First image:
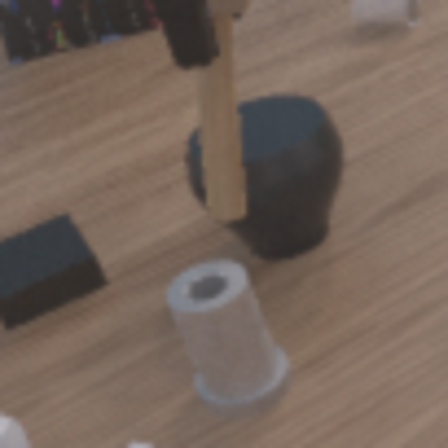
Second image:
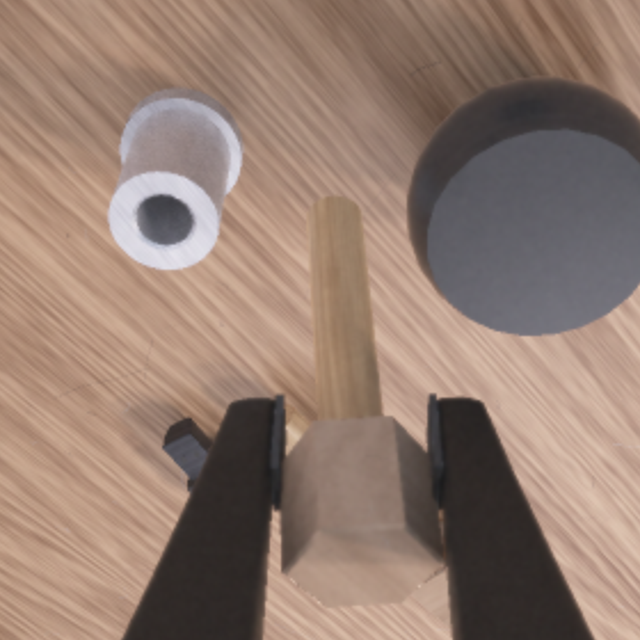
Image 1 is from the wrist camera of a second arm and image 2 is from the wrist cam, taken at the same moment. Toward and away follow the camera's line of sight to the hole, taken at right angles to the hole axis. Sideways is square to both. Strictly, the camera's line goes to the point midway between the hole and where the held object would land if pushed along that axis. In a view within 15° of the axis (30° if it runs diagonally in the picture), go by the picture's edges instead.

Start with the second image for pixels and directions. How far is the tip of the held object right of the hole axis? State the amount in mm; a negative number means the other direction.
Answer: +29.3

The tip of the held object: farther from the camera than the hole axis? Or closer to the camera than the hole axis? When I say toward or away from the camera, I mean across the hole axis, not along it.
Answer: Closer

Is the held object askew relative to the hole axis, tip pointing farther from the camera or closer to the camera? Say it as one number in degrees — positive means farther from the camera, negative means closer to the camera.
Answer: -10

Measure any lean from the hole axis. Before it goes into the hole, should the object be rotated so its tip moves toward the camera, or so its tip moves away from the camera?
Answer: It should be rotated so its tip moves away from the camera.

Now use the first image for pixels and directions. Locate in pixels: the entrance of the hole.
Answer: (206, 285)

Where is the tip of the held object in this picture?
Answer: (227, 211)

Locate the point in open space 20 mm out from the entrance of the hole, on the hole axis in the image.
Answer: (179, 212)

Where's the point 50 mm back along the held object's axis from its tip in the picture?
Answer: (211, 21)

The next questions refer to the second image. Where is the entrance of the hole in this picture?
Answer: (163, 222)

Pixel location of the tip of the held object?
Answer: (334, 218)

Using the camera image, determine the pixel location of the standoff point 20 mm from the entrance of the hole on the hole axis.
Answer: (148, 282)

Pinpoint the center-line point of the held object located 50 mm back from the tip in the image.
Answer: (352, 438)

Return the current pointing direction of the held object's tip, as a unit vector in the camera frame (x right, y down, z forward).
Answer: [-0.06, -0.77, 0.64]

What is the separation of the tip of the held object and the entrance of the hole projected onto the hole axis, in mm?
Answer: 1.1 mm

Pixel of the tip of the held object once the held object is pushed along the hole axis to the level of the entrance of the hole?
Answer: (334, 215)

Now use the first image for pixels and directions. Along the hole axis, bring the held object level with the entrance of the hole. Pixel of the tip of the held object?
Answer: (228, 215)

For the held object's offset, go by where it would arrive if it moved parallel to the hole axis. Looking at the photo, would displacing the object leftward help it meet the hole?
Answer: Yes

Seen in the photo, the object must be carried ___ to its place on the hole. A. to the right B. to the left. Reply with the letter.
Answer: B
